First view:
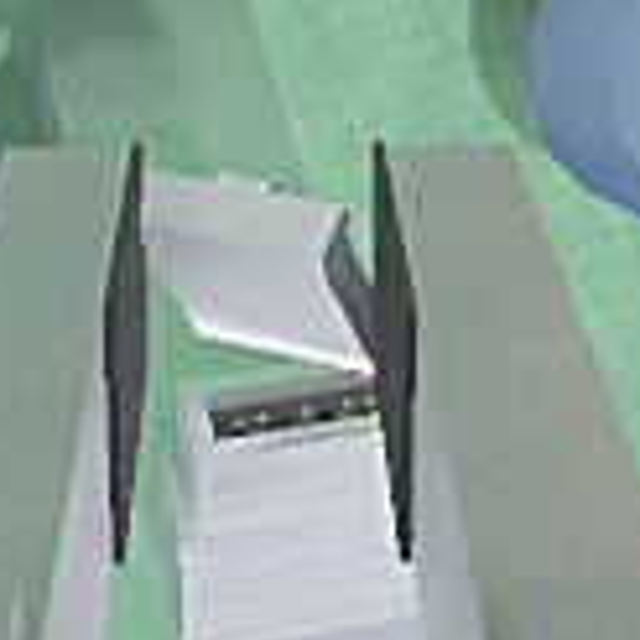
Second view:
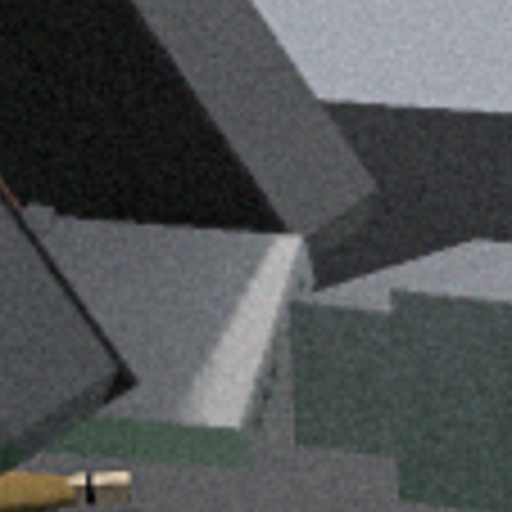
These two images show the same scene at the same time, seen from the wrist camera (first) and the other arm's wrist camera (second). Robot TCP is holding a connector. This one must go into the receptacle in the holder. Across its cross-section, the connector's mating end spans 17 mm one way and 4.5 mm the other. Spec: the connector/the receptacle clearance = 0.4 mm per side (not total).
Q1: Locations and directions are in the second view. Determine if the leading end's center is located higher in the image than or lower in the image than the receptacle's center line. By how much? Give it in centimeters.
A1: 0.2 cm lower
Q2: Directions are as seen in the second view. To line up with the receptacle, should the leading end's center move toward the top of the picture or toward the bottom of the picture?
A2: Up
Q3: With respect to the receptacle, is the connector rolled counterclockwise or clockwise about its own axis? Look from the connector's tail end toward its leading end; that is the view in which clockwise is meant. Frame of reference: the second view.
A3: Clockwise
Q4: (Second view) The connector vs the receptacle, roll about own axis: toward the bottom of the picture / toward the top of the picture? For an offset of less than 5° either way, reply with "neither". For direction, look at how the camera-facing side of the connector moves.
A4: Down
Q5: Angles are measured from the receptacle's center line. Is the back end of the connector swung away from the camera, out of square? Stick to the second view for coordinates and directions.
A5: No
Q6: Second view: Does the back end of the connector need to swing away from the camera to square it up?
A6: Yes
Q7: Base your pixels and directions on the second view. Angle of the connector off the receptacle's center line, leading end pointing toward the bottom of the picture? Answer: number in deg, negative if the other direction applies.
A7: -2
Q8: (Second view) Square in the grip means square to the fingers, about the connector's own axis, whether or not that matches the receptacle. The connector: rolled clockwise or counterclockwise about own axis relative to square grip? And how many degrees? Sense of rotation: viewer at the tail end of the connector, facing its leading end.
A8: 23° clockwise
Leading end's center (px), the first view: (294, 333)
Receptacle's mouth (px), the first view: (305, 401)
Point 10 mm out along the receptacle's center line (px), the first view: (309, 333)
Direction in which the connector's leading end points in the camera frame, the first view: [0.29, 0.52, 0.81]
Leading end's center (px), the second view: (280, 351)
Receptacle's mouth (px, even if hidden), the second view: (390, 337)
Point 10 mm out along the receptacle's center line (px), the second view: (265, 322)
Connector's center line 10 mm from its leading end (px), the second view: (136, 339)
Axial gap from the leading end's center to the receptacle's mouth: 0.8 cm
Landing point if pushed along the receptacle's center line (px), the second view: (383, 364)
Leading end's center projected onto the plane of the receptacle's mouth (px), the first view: (292, 388)
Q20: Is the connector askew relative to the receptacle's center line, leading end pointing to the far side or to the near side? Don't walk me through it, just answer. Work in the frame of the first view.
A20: Far side
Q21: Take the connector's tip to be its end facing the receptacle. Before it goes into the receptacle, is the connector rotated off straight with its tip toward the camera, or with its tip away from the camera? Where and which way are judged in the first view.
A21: It's rotated with its tip away from the camera.
